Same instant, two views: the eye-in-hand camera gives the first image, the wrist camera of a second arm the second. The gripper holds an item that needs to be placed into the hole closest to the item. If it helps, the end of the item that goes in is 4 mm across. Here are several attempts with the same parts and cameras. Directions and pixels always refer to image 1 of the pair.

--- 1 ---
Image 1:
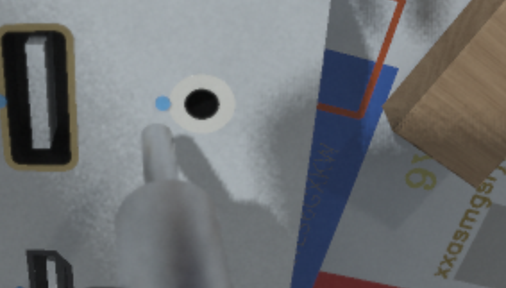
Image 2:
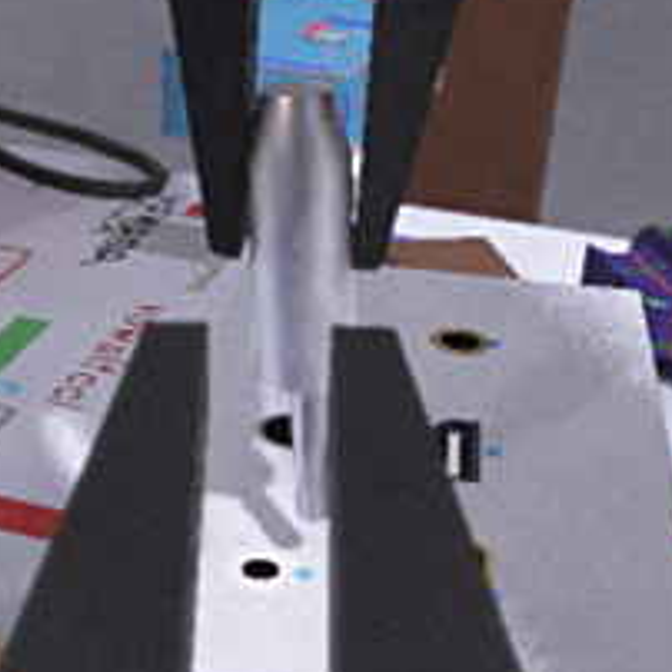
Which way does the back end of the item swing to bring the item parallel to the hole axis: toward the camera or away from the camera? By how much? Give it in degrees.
3° toward
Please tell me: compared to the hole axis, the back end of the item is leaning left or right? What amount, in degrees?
6° right
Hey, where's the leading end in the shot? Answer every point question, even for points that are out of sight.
(156, 134)

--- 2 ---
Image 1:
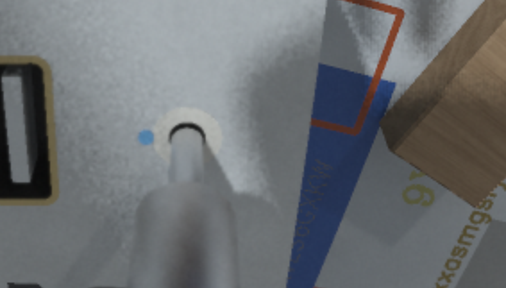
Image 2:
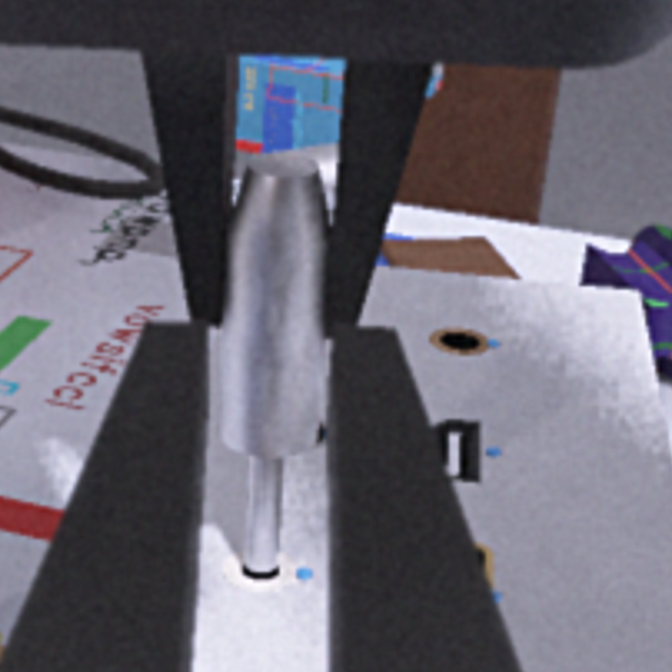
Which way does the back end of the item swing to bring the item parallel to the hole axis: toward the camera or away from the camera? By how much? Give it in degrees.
0°
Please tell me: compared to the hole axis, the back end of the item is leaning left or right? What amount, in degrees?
0°
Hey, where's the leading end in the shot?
(187, 139)

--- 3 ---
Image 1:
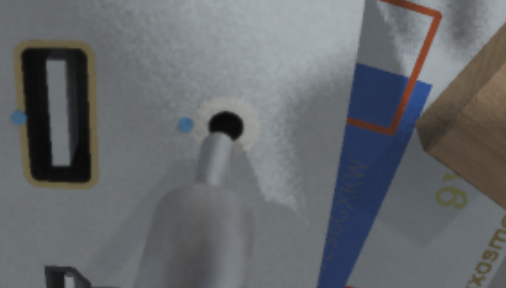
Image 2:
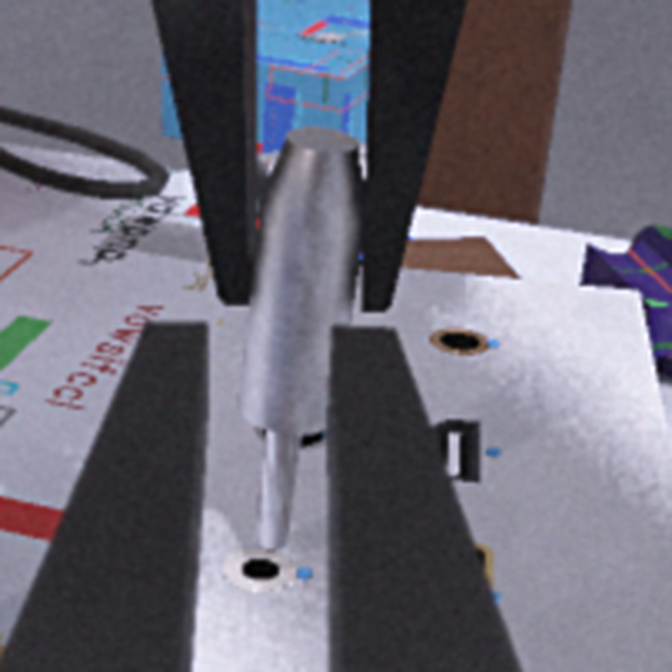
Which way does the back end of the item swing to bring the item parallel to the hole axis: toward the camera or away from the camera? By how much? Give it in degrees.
0°
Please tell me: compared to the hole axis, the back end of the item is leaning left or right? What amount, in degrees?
3° left
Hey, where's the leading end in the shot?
(218, 144)

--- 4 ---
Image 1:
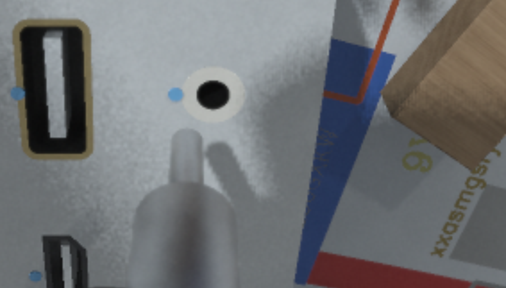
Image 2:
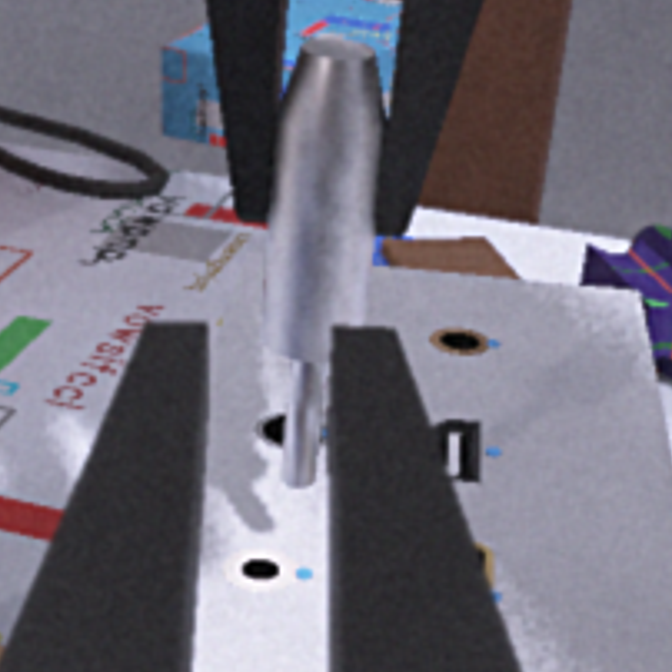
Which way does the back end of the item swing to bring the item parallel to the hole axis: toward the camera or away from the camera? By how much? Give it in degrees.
0°
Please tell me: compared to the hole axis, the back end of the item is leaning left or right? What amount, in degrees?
1° left
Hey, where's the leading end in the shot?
(187, 139)
